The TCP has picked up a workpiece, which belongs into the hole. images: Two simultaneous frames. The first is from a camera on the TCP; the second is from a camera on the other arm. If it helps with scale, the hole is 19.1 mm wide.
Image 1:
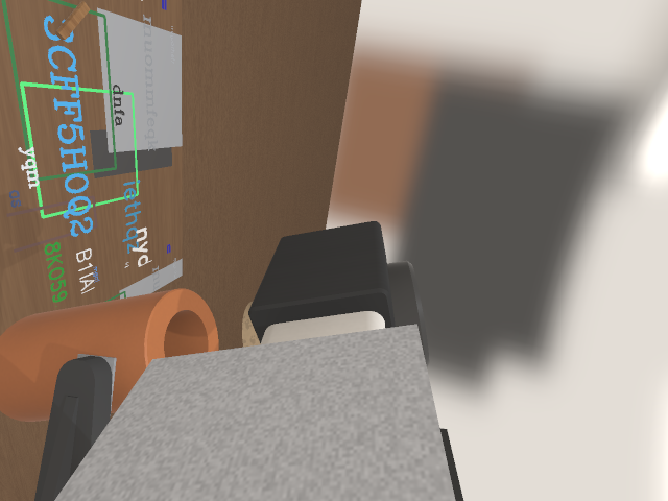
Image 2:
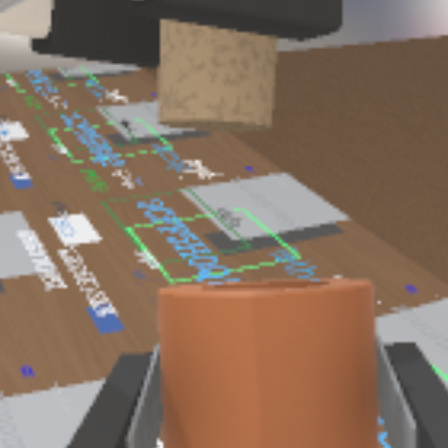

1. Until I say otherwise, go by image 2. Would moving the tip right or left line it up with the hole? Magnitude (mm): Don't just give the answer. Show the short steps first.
Tip at (214, 126), hole at (265, 285)
Gap along the axis ≈ 23.8 mm
Pushed straight in, it lands at (220, 287)
Its miss has a component of 45.4 px left
Scale that way ≈ 6.87 px/mm
Offset = 45.4 / 6.87 = 6.6 mm
So: right, 6.6 mm

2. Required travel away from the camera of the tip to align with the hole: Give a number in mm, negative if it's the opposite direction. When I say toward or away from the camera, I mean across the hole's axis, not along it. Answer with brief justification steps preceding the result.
Image 2: tip at (214, 126), hole at (265, 285)
Image 1: tip at (256, 335), hole at (188, 344)
Let g be the gap along the axis, d the offset away from image 2's camera, and s the offset to the right in image 2
s ≈ -6.6 mm
In image 2 it looks 23.8 mm out along the axis: 1.0 g + 0.06 d = 23.8
In image 1 it looks 0.1 mm across the axis (down is positive): -1.0 d - 0.09 s = 0.1
Solving: g = 23.8 mm, d = 0.5 mm
So: -0.5

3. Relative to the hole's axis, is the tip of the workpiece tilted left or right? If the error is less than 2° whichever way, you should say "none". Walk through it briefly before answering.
Tip at (214, 126)
10 mm back along its center line: (217, 59)
If it were straight, that would be at (212, 59)
The difference has a component of 4.9 px right
At about 6.67 px/mm, that's 4.9 / 6.67 = 0.7 mm
Its back end leans asin(0.7 / 10) = 4° that way, so its tip points left
So: left

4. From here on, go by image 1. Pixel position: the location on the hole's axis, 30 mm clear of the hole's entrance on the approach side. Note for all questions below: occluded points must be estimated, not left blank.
(289, 329)

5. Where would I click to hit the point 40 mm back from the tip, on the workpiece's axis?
(419, 313)

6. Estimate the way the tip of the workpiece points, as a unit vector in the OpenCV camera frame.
[-0.98, 0.15, 0.11]

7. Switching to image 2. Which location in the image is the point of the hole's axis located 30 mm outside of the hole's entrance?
(257, 83)

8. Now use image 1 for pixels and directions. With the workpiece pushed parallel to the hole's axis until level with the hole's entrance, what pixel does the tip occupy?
(171, 347)
